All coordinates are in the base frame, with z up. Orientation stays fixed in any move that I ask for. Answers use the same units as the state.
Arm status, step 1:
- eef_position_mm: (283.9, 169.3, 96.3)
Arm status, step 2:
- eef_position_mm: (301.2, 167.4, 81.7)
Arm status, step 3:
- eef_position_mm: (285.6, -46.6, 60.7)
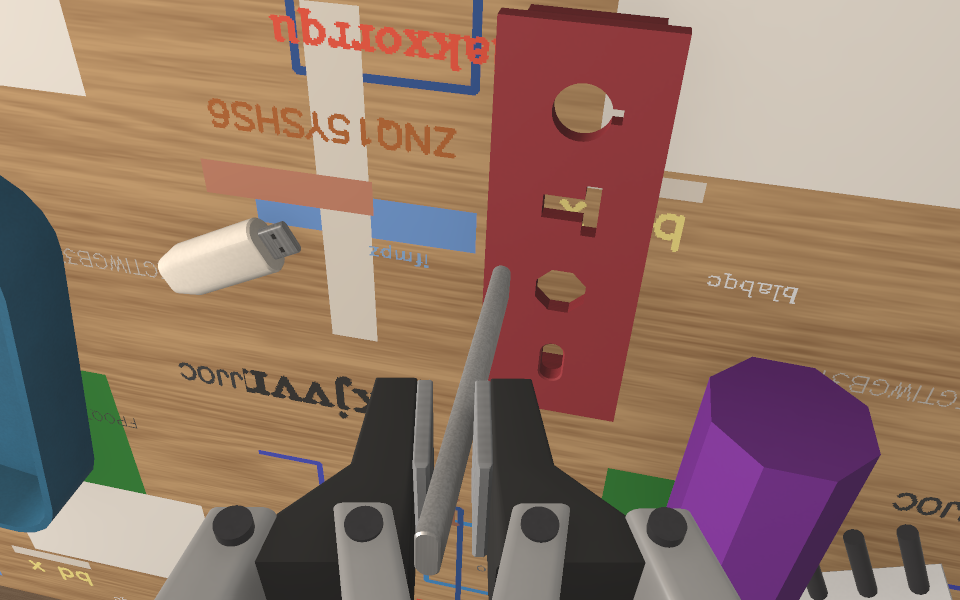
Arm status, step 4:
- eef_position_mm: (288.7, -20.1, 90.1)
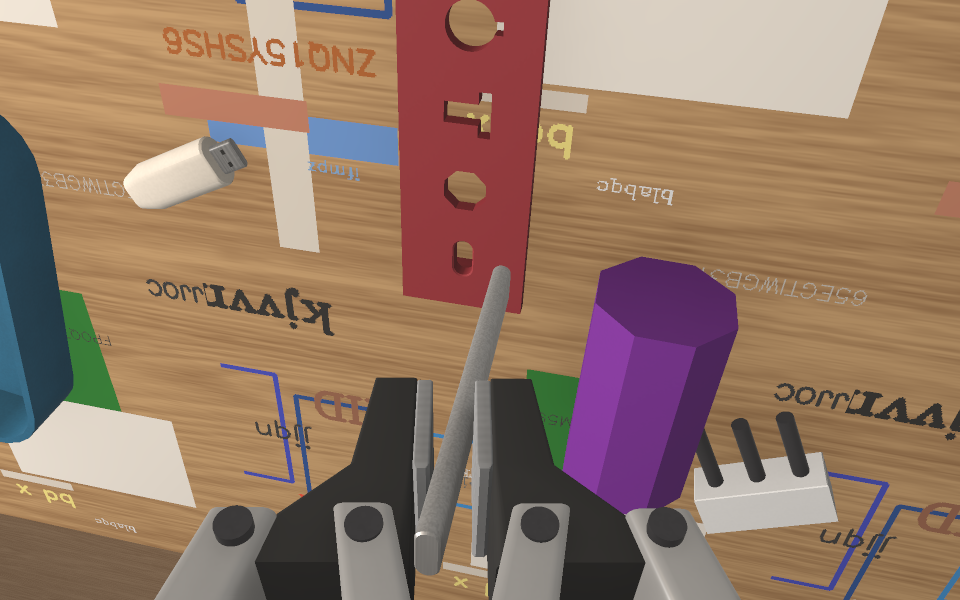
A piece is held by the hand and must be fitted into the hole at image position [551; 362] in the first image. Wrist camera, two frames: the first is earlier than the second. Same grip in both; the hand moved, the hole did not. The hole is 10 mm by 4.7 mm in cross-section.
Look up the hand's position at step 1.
(283.9, 169.3, 96.3)
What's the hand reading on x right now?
288.7 mm
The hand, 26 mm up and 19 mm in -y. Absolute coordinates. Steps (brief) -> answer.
Now at (288.7, -20.1, 90.1)
Move by (0.0, -19.0, 26.0)
x: 288.7 + 0.0 = 288.7
y: -20.1 - 19.0 = -39.1
z: 90.1 + 26.0 = 116.1
So: (288.7, -39.1, 116.1)
